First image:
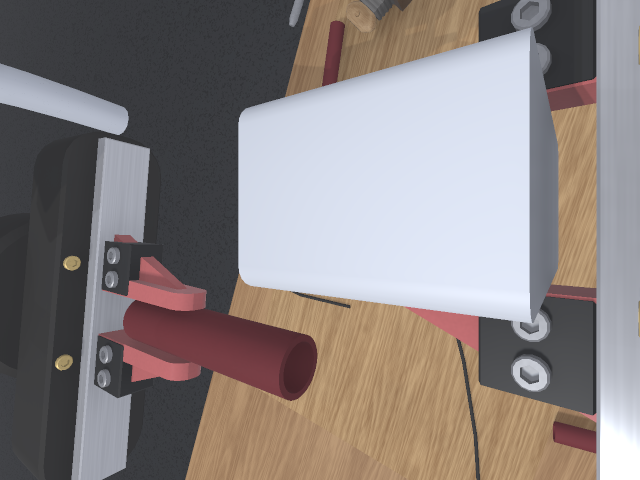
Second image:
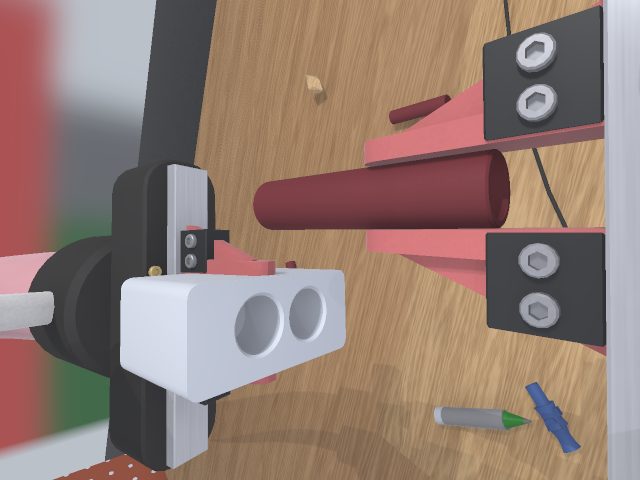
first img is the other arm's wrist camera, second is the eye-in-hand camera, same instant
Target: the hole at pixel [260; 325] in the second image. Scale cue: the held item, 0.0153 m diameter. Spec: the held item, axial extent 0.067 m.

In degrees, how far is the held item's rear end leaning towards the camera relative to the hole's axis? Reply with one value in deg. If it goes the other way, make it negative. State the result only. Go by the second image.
1.8
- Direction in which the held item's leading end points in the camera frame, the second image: [-0.75, 0.01, 0.67]
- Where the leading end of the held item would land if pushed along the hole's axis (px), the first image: [322, 373]
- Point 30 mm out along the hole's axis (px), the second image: [334, 338]
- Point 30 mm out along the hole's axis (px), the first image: [236, 211]
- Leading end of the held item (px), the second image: [272, 205]
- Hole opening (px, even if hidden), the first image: [324, 207]
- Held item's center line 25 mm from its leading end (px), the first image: [228, 344]
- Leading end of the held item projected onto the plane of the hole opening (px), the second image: [258, 207]
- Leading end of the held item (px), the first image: [299, 367]
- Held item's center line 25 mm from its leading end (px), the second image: [333, 201]
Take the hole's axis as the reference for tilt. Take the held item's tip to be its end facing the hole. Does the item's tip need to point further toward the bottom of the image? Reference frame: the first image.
No
